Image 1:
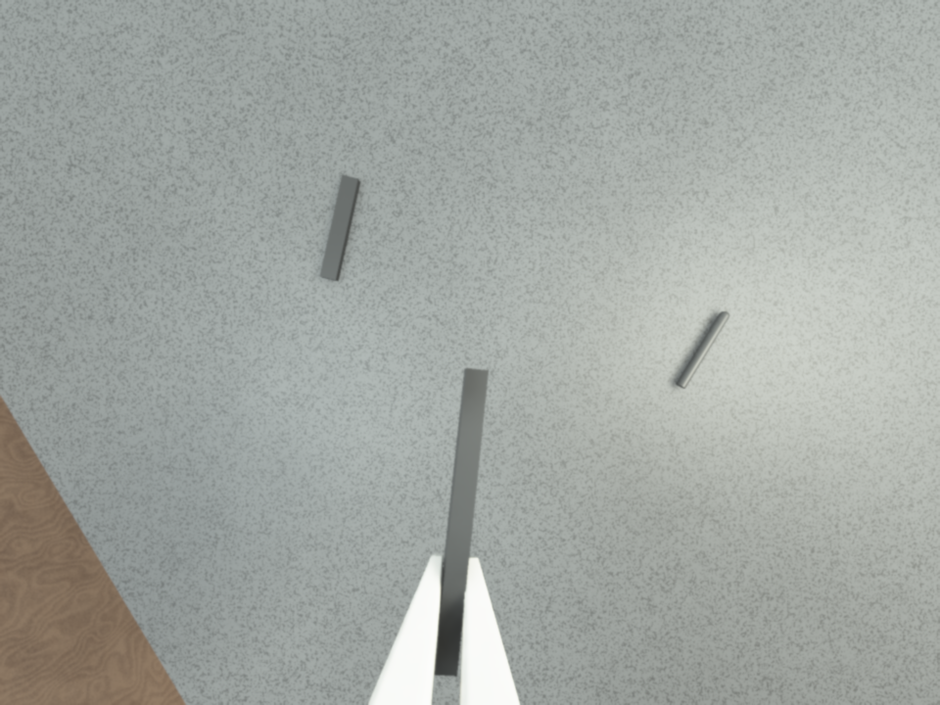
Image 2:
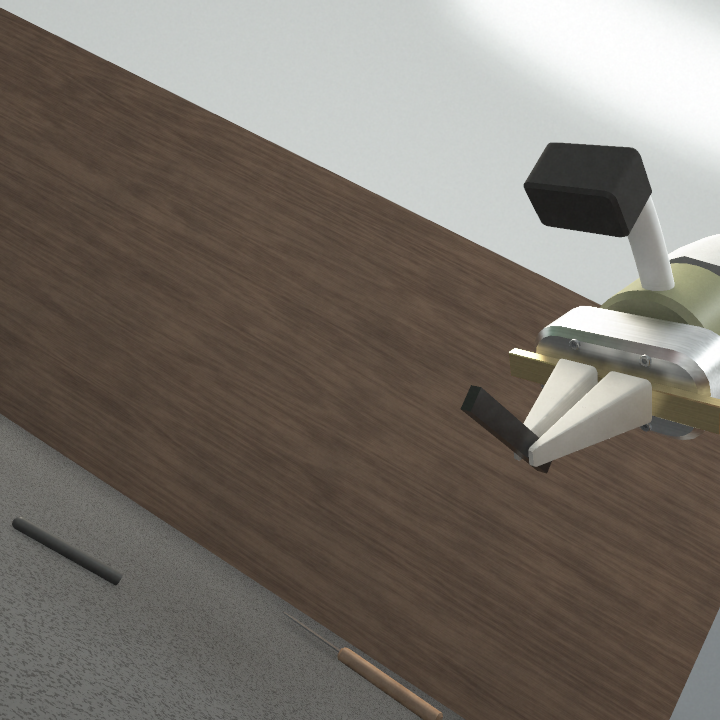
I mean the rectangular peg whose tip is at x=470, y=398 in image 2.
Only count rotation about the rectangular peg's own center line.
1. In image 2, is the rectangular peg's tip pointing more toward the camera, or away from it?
Toward
